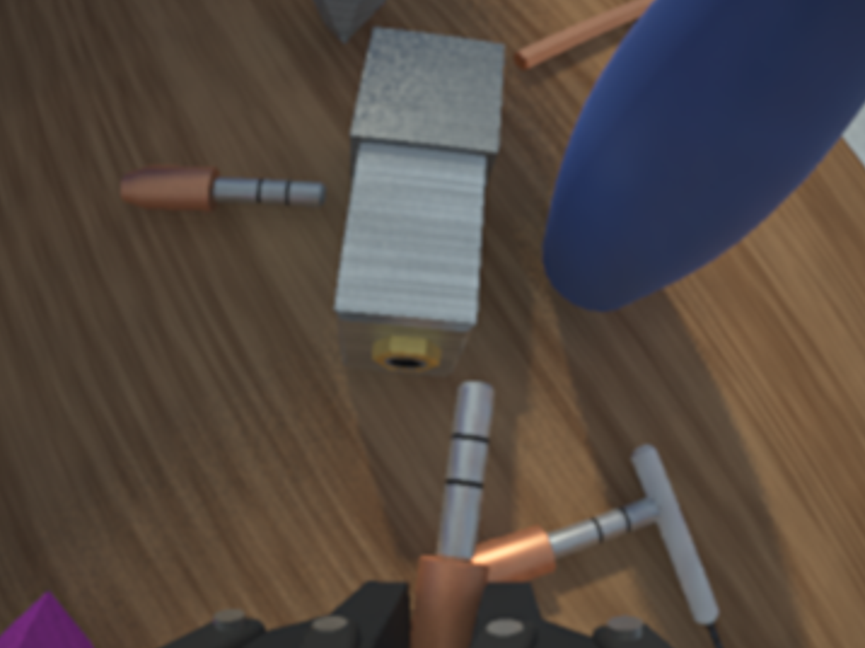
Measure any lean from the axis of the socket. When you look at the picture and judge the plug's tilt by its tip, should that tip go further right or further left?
The tip should go further left.
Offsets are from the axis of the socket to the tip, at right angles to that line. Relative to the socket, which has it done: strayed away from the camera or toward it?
toward
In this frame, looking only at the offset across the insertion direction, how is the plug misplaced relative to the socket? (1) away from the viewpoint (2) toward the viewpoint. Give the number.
2
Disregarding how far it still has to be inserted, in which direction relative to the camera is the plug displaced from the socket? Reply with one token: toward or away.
toward
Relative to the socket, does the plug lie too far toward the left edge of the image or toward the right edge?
It lies too far toward the right edge.
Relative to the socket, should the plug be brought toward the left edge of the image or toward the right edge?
It should be brought toward the left edge.
